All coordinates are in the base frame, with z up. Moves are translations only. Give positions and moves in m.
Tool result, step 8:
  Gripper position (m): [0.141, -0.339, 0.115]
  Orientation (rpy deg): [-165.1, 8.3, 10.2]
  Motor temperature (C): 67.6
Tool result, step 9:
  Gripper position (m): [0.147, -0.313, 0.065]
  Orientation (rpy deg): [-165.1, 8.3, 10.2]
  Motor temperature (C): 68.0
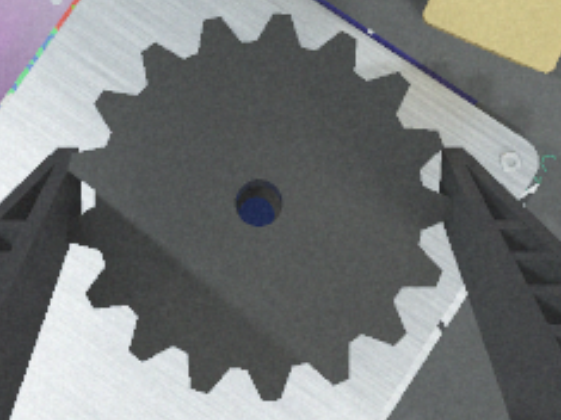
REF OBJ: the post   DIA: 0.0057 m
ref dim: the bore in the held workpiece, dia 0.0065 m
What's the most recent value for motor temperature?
68.0 C
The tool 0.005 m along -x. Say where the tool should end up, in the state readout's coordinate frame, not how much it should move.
[0.142, -0.313, 0.065]
